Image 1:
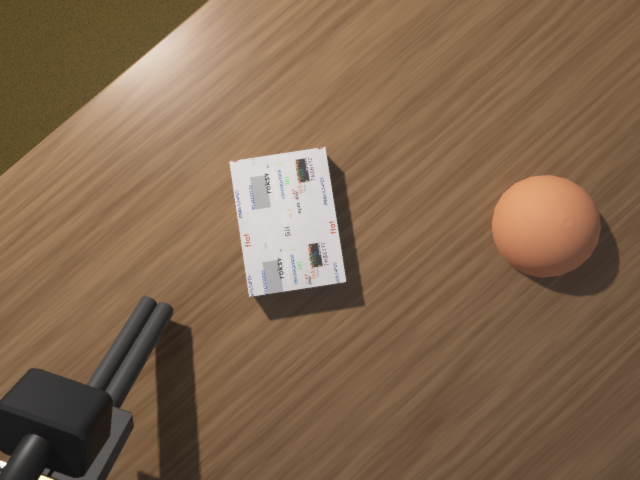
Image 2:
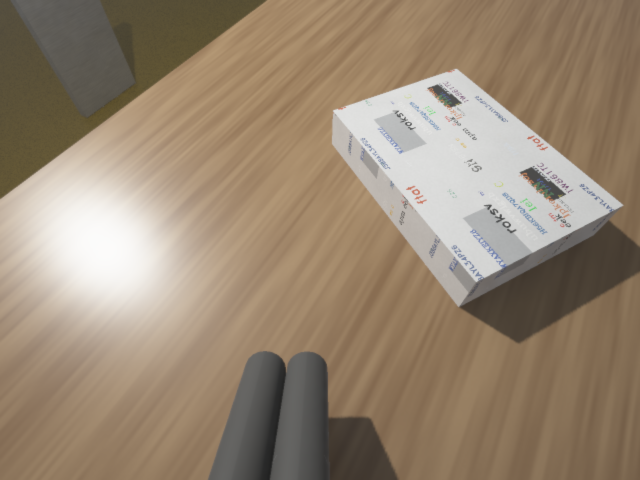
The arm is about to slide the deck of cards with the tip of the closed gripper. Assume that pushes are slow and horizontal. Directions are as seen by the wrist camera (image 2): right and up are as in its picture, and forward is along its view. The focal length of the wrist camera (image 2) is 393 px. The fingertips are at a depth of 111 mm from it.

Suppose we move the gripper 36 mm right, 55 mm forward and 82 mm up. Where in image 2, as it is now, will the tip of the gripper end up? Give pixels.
(383, 136)

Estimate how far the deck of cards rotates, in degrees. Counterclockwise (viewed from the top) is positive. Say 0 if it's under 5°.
-27

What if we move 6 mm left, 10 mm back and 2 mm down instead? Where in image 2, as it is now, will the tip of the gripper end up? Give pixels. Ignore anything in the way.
(260, 393)
